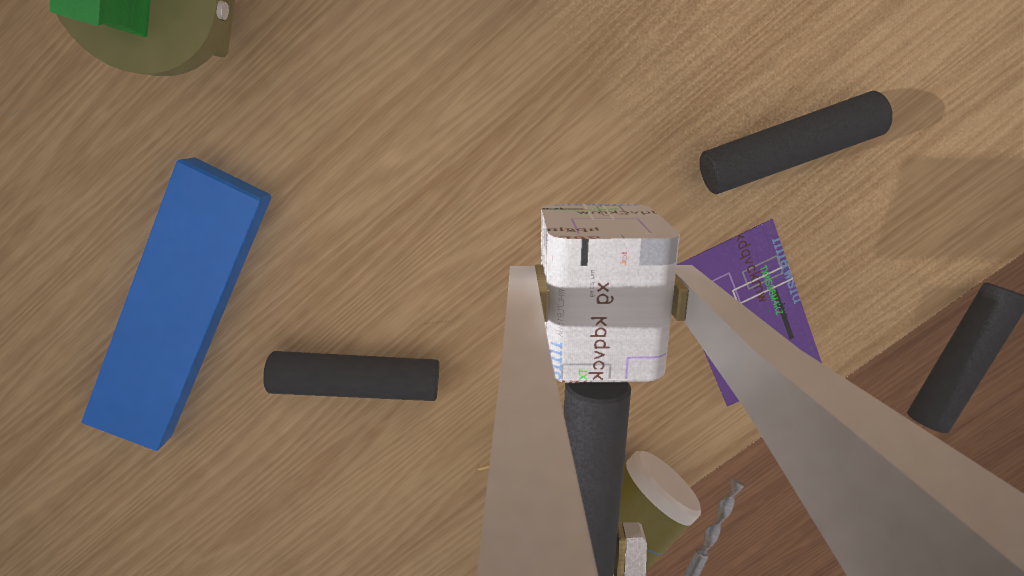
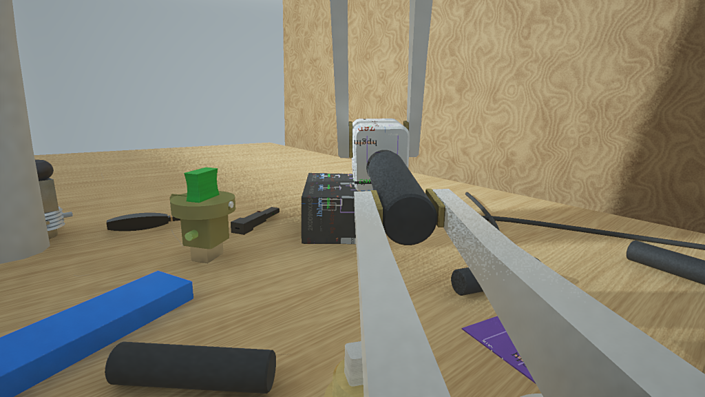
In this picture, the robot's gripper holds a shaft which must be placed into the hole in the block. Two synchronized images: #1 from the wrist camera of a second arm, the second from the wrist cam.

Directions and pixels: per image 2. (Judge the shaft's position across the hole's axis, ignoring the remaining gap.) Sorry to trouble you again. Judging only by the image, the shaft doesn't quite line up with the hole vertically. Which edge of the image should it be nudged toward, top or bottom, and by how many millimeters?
Bottom, 2 mm
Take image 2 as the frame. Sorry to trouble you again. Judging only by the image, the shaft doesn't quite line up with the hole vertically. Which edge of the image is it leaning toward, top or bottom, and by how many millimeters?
Top, 2 mm
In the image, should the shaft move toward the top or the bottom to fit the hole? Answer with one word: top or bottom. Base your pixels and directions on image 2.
bottom
